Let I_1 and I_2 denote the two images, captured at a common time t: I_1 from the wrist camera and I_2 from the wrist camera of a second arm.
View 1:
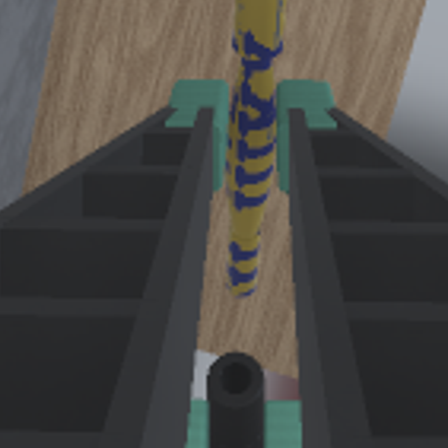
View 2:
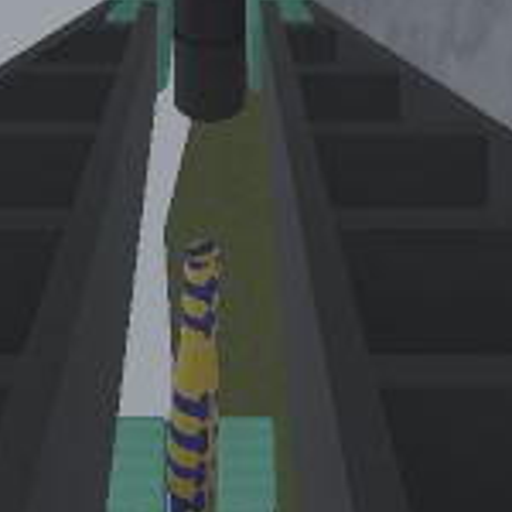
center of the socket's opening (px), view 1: [235, 377]
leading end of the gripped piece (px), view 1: [241, 284]
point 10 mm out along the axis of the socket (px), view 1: [235, 343]
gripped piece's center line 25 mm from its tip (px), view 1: [248, 185]
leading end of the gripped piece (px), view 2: [202, 251]
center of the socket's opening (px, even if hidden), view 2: [210, 103]
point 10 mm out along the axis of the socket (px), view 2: [210, 161]
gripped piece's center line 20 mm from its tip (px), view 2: [197, 361]
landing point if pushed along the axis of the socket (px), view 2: [202, 103]
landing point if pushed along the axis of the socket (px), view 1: [241, 377]
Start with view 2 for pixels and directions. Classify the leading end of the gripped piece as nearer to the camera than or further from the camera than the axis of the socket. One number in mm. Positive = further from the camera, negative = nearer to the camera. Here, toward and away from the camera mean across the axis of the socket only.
+0.1
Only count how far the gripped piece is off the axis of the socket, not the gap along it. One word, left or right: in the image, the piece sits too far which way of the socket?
left
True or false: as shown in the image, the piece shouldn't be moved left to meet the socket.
True
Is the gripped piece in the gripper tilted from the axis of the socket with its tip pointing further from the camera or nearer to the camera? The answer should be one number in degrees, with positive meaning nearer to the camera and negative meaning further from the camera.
0
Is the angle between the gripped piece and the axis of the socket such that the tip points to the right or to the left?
right
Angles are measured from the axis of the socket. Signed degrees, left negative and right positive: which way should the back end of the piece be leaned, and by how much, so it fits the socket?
+3°
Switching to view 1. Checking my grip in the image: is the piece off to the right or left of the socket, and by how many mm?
Right, 1.2 mm
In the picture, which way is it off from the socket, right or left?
right
